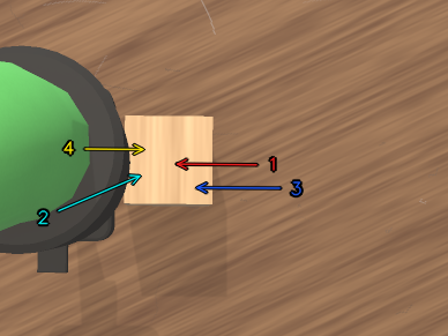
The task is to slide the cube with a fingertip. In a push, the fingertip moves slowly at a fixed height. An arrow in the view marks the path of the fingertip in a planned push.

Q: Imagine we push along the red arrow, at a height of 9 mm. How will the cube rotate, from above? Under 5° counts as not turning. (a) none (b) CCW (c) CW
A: a
